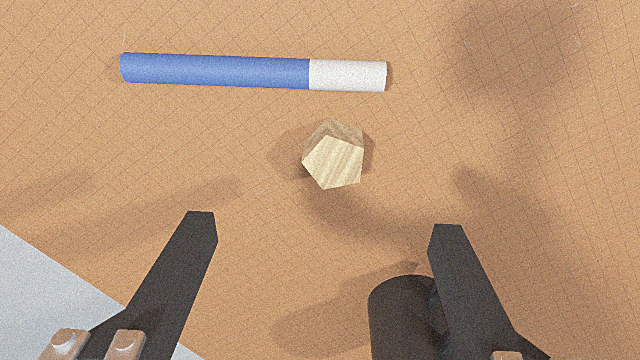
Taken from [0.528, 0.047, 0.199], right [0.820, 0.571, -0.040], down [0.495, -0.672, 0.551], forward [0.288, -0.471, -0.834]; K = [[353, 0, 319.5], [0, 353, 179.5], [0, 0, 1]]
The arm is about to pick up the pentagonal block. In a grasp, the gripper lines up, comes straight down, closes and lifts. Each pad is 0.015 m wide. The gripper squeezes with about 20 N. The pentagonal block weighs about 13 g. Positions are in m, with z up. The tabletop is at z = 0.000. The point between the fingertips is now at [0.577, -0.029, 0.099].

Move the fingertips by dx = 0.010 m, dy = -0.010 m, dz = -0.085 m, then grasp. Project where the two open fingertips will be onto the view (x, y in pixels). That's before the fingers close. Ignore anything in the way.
[264, 151] and [399, 158]

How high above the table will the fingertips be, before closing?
0.014 m

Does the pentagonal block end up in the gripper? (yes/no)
yes

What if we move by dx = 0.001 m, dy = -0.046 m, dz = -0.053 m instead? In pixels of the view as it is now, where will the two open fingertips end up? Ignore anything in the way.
[209, 216] and [352, 223]

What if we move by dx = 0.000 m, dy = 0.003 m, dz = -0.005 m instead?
[222, 215] and [432, 225]

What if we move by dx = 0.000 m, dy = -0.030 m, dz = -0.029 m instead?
[206, 225] and [372, 234]

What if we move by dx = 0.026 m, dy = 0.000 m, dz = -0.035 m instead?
[286, 204] and [454, 213]

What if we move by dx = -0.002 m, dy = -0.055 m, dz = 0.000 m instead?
[159, 299] and [338, 309]

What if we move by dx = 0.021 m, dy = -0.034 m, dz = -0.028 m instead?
[240, 250] and [399, 259]

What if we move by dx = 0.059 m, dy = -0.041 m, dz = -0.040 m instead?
[297, 272] and [437, 279]
